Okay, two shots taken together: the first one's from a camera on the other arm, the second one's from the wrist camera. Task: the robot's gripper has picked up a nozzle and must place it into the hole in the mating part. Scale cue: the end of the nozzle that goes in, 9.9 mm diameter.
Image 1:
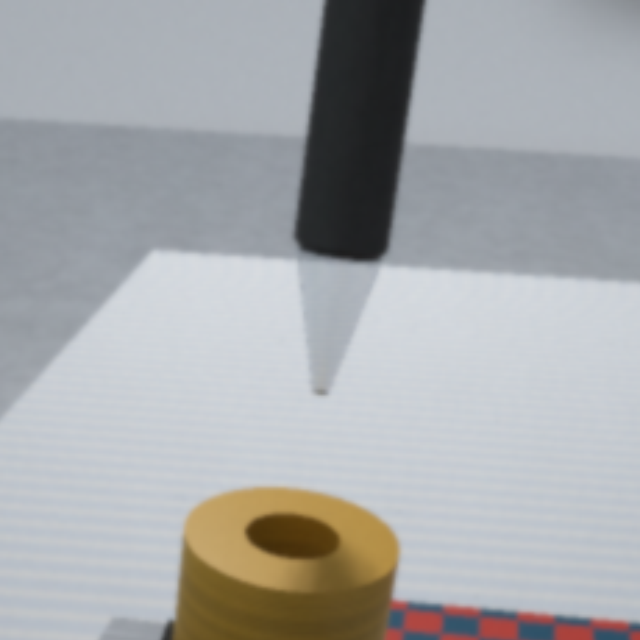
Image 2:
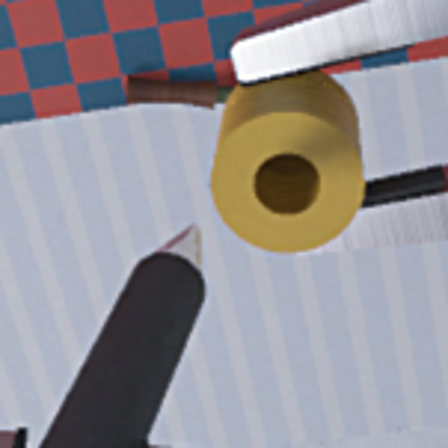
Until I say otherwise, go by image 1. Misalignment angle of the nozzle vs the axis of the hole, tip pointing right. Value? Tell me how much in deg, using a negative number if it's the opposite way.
0
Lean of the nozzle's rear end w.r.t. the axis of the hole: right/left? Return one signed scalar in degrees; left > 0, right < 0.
0
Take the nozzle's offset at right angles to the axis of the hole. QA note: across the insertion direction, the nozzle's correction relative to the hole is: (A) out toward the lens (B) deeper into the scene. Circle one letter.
A
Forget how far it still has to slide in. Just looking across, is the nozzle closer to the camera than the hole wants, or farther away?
farther away
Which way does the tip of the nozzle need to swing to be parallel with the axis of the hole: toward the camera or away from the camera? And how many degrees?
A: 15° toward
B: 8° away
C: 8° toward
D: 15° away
B
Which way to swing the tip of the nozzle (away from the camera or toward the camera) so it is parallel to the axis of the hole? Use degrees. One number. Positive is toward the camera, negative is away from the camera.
-8
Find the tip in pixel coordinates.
(320, 392)
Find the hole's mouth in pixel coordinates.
(293, 535)
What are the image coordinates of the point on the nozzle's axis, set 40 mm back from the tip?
(370, 34)
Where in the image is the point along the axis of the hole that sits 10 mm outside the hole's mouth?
(304, 452)
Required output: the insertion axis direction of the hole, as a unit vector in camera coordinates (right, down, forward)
[-0.15, 0.92, 0.37]
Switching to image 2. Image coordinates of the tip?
(194, 230)
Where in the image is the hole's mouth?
(286, 184)
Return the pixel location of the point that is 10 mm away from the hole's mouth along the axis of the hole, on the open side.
(285, 211)
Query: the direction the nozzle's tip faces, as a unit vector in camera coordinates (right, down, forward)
[0.22, -0.43, 0.88]
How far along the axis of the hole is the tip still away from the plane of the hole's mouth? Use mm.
11.7 mm
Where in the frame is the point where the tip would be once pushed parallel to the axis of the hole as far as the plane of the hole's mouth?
(200, 198)
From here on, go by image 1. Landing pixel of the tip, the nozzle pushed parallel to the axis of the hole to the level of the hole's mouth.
(307, 483)
